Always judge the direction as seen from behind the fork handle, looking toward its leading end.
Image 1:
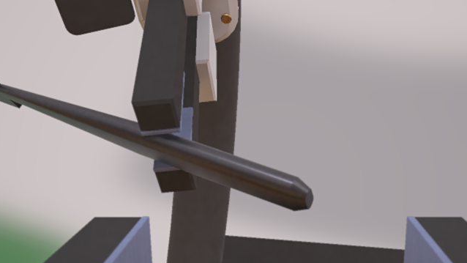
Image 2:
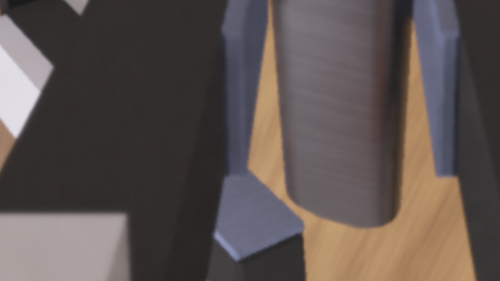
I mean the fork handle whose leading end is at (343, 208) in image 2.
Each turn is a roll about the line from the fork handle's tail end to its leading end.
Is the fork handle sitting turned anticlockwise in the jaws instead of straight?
No
